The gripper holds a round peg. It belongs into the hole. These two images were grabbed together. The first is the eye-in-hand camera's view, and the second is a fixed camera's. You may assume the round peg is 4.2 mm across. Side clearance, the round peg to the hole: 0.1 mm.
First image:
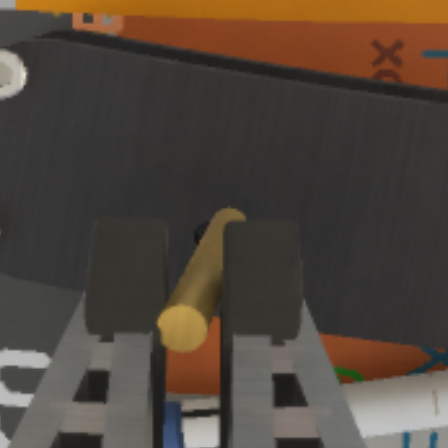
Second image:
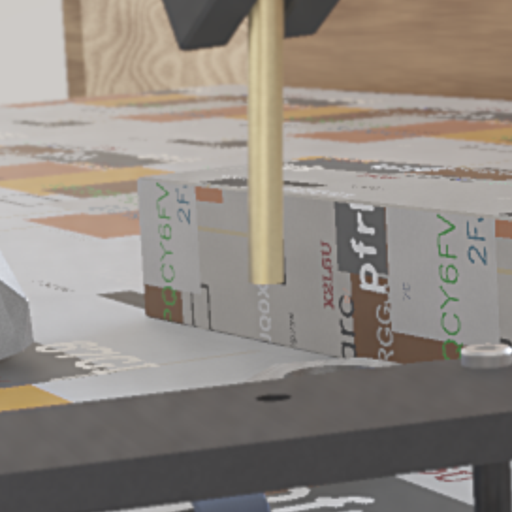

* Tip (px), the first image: [229, 224]
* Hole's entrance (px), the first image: [210, 236]
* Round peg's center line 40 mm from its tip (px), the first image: [192, 306]
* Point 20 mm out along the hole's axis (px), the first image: [203, 273]
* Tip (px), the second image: [265, 281]
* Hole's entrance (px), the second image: [273, 397]
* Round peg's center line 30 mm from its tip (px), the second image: [265, 24]
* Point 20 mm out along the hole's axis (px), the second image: [264, 233]
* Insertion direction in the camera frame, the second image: [0.06, 0.99, 0.12]
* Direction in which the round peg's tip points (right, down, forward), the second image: [0.01, 0.99, 0.12]
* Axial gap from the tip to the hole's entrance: 15.0 mm
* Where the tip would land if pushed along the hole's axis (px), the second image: [272, 407]
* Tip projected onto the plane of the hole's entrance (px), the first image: [232, 201]
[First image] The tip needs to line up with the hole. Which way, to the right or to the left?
Left
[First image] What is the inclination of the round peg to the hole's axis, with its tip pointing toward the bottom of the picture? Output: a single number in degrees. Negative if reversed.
1
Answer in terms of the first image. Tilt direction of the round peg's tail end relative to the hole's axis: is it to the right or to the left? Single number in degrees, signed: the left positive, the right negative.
3
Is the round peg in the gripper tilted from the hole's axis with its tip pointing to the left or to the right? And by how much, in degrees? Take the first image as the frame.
Right, 3 degrees
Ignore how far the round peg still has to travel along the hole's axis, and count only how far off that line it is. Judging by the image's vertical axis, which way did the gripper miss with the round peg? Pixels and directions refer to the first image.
Up
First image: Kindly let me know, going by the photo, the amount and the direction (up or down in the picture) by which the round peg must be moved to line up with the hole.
Down, 4.9 mm
